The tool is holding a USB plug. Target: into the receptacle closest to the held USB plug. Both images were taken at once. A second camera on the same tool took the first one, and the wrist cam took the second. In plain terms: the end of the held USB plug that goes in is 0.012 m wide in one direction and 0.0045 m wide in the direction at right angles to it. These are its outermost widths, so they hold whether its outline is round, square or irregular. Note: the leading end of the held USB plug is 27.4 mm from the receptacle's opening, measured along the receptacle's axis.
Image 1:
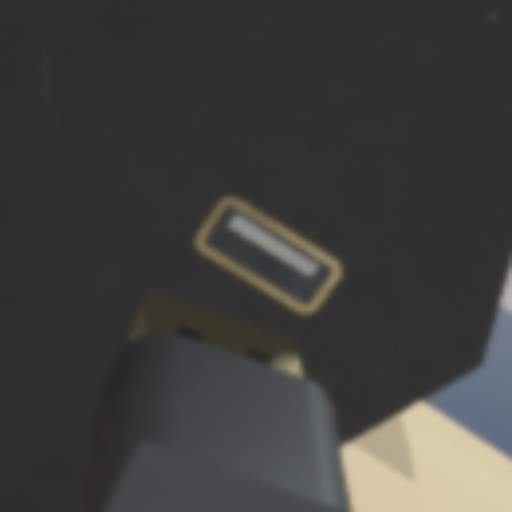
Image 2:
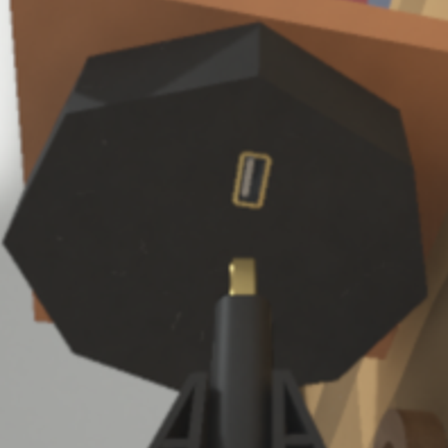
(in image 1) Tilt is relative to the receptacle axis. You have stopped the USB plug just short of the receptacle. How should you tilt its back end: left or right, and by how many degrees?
Left, 2.6°
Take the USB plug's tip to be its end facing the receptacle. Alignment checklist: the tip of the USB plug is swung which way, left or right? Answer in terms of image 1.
left
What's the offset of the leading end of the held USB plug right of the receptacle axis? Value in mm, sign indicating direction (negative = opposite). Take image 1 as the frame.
-4.4
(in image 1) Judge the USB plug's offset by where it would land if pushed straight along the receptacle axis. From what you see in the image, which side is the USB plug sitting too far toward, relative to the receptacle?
The left
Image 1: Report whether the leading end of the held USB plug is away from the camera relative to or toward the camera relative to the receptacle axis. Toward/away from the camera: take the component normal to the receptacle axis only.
toward
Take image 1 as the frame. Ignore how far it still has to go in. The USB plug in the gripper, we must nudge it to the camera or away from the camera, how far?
Away from the camera, 2.5 mm.
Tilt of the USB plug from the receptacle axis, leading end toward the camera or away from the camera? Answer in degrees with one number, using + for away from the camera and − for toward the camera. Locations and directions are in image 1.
-2.0
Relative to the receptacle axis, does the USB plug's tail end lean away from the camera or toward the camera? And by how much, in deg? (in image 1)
away, 2.0 degrees
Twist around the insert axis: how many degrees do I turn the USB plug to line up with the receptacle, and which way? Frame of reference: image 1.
11.7°, clockwise
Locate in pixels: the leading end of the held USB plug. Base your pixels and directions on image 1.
x=213, y=339
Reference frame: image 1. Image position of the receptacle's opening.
x=268, y=255
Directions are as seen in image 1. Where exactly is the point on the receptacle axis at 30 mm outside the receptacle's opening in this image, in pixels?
x=270, y=386
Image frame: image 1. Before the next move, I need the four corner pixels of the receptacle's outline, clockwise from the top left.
x=228, y=202, x=335, y=269, x=307, y=308, x=201, y=243
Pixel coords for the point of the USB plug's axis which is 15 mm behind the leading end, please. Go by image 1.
x=214, y=437
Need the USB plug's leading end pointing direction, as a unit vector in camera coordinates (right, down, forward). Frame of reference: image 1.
[0.01, -0.55, 0.83]
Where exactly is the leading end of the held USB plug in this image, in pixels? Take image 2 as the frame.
x=245, y=282
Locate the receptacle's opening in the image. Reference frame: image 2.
x=251, y=180
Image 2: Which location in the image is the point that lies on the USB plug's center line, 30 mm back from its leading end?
x=243, y=397
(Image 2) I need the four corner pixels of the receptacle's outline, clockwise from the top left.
x=244, y=155, x=267, y=158, x=258, y=204, x=236, y=201
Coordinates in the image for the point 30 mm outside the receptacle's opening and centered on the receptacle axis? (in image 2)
x=248, y=271
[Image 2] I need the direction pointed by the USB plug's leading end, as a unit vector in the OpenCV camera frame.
[-0.06, -0.66, 0.75]
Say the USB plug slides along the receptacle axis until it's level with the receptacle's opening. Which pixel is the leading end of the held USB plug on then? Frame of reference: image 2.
x=248, y=199
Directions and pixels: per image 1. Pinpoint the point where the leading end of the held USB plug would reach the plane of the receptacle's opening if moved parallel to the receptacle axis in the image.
x=224, y=229
